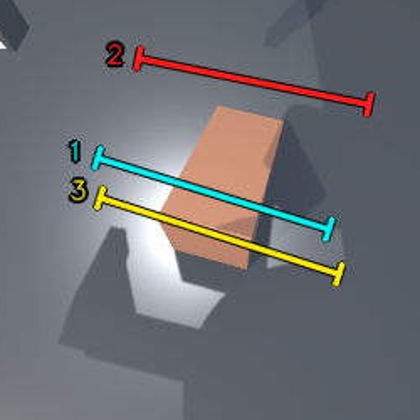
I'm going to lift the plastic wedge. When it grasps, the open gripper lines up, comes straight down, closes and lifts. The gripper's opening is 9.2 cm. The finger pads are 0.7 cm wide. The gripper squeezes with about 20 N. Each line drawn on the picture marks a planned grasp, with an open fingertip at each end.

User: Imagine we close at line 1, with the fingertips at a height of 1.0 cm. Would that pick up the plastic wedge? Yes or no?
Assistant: Yes
